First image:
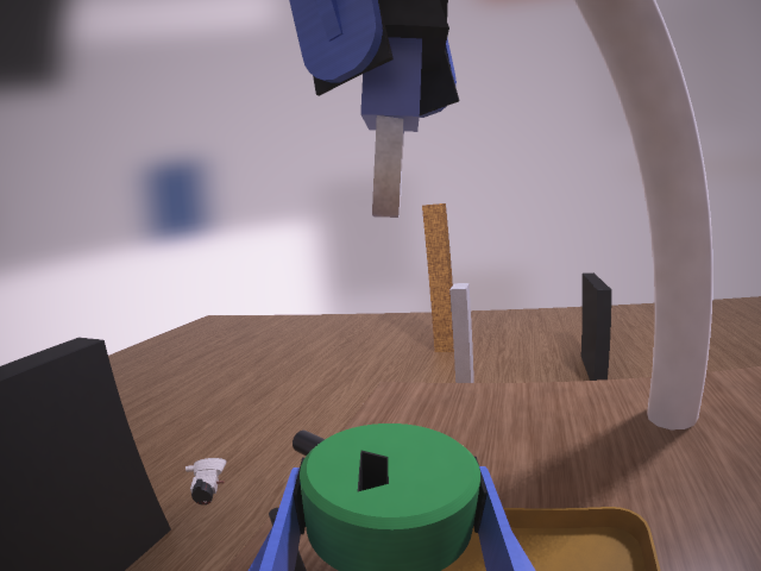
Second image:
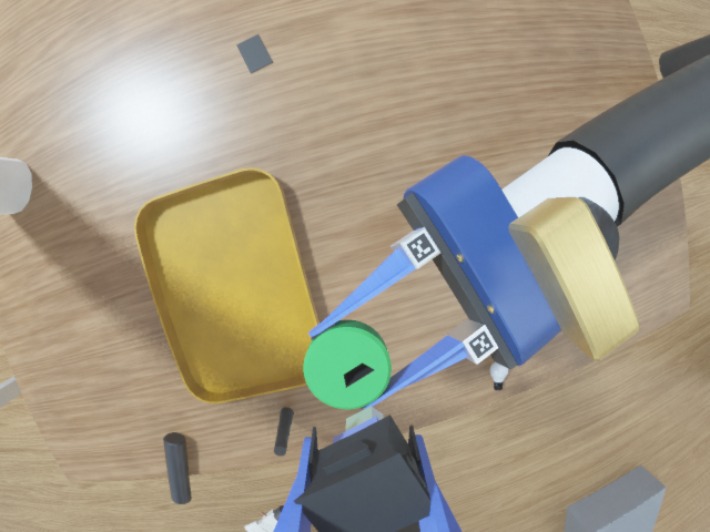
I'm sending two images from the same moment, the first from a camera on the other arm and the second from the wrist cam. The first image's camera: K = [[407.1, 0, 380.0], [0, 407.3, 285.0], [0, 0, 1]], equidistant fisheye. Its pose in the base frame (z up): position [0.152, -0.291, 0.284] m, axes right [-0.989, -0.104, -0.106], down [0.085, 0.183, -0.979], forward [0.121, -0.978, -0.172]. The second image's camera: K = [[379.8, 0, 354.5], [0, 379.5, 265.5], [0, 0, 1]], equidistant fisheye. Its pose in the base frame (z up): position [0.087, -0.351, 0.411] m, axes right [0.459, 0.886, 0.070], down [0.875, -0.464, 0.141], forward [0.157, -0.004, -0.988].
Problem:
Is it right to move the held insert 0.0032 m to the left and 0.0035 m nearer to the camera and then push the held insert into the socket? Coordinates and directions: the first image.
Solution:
Not yet. That move goes the wrong way. Swing the held insert's back end 3° to the left, pivoting on its leading end. Turn it 4° anticlockwise, as seen from its back end. Move the held insert 0.0032 m to the left and 0.0035 m further from the camera. Then guide it straight in.
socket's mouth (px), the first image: (373, 469)
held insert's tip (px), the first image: (387, 216)
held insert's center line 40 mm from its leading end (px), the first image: (395, 35)
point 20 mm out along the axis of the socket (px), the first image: (373, 402)
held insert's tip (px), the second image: (361, 417)
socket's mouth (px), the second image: (356, 374)
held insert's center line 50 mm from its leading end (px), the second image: (365, 488)
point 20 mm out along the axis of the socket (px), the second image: (357, 387)
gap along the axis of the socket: 0.0634 m
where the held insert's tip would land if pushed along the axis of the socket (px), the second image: (358, 366)
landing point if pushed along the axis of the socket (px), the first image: (386, 477)
